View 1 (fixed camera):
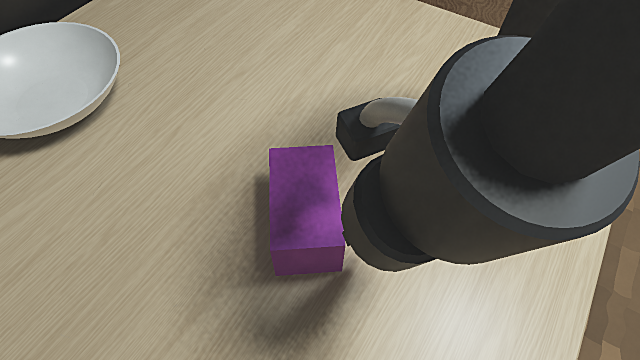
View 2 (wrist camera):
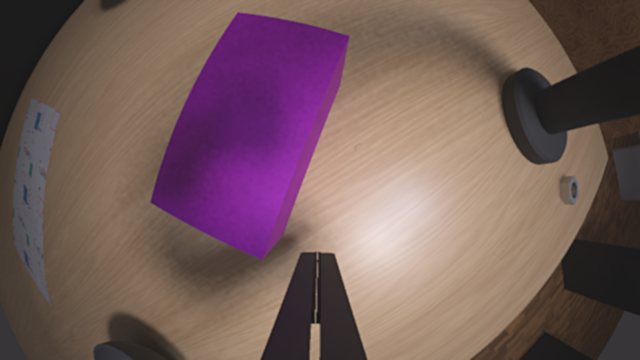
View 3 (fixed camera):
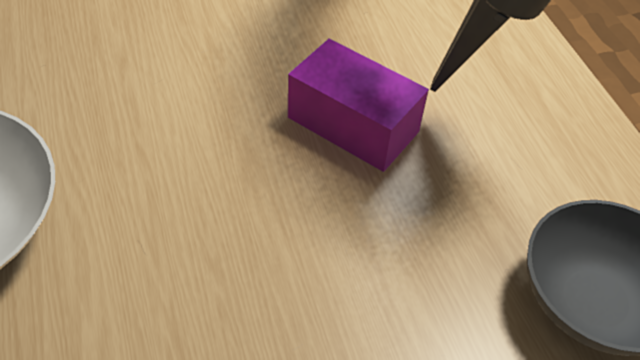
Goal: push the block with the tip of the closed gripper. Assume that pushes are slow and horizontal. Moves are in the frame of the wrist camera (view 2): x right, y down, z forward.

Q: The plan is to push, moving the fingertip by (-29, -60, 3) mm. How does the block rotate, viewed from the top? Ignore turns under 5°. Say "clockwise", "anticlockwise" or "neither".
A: clockwise
